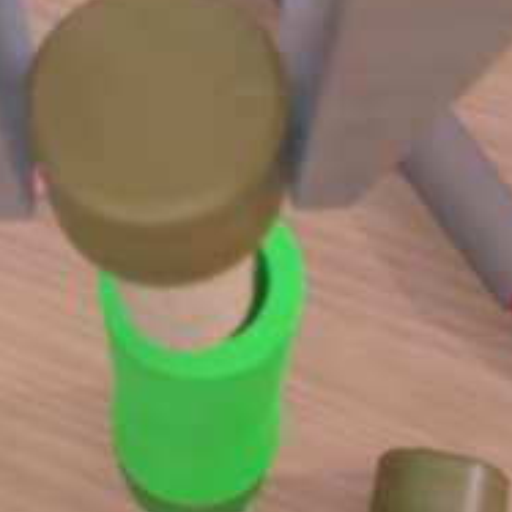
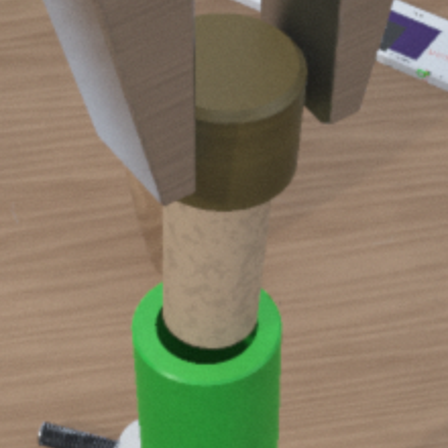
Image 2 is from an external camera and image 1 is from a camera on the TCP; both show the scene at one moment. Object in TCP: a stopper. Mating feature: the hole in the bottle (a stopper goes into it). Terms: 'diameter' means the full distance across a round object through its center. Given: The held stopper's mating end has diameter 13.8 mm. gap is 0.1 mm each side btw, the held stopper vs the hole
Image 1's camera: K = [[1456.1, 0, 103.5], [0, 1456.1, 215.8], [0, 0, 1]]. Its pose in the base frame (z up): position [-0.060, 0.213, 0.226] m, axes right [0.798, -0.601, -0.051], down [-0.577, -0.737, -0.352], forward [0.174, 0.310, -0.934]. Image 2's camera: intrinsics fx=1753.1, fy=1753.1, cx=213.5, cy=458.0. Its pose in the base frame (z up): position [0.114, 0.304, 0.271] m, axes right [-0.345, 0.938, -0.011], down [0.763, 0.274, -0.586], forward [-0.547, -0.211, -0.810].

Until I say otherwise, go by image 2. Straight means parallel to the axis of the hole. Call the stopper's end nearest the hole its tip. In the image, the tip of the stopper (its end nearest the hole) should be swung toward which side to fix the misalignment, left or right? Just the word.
right
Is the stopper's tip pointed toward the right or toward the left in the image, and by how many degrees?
Toward the left, 3°
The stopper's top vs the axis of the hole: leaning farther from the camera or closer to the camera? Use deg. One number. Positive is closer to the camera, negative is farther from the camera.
-1
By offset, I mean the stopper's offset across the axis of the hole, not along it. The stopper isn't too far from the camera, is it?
Yes, it is.
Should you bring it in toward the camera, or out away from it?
In toward the camera
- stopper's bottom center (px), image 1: (186, 288)
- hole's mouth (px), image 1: (200, 277)
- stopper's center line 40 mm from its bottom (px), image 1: (157, 115)
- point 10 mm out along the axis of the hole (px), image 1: (201, 243)
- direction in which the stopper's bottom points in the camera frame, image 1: [0.11, 0.36, 0.93]
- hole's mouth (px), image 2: (206, 324)
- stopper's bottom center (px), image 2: (210, 312)
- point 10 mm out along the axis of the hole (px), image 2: (205, 275)
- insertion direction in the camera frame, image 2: [0.01, 0.59, 0.81]
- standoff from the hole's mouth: 0.5 mm
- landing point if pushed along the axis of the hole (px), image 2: (210, 314)
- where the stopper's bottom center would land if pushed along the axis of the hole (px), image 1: (186, 289)
